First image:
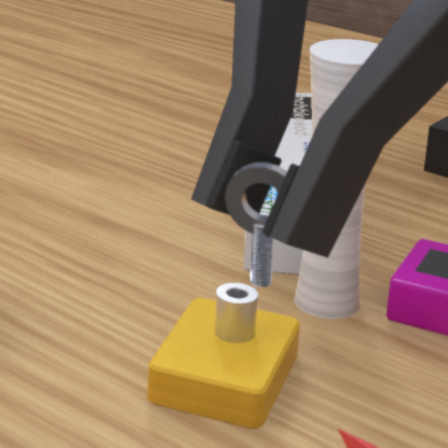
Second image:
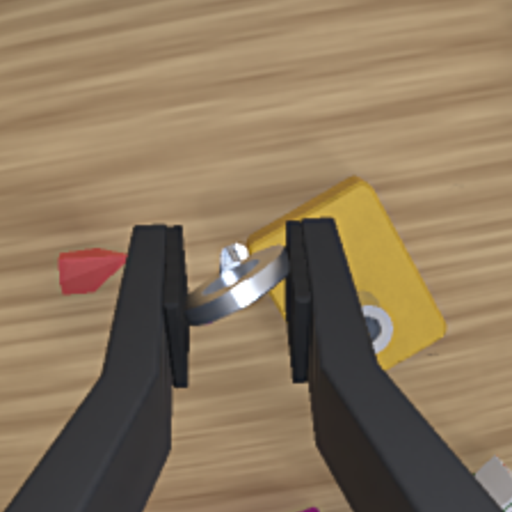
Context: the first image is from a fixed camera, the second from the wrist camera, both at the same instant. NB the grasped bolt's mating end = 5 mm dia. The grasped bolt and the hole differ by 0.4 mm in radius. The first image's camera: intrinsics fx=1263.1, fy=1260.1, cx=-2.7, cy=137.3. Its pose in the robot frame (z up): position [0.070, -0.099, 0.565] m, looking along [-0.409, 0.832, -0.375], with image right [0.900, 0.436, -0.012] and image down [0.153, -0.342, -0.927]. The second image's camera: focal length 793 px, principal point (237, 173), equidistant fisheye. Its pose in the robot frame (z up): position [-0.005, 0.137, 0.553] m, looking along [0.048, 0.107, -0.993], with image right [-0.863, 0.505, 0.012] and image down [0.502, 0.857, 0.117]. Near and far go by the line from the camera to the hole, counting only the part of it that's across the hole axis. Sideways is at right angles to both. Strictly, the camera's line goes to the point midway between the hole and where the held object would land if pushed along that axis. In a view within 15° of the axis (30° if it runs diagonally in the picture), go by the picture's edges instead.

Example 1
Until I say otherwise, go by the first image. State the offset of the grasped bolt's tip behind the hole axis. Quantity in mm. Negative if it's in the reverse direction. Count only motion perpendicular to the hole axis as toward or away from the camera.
-33.7
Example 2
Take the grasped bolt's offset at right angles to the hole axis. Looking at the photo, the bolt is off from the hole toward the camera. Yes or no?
Yes
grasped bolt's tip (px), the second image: (234, 258)
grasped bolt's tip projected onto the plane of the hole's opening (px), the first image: (255, 361)
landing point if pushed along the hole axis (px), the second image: (233, 233)
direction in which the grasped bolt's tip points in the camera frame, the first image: [0.05, 0.92, 0.40]
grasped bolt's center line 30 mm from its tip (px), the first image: (265, 167)
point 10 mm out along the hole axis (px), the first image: (239, 259)
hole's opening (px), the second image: (367, 330)
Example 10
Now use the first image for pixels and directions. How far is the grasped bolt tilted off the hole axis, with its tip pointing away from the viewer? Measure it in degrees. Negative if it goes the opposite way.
2
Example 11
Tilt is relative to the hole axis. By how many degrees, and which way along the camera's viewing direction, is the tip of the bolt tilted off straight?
2° away from the camera
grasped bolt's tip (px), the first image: (260, 282)
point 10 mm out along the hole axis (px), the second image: (375, 346)
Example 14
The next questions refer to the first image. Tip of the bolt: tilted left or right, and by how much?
Right by 2°
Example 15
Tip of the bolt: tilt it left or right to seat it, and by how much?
Left by 2°
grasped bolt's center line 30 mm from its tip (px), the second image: (236, 298)
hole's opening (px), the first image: (237, 292)
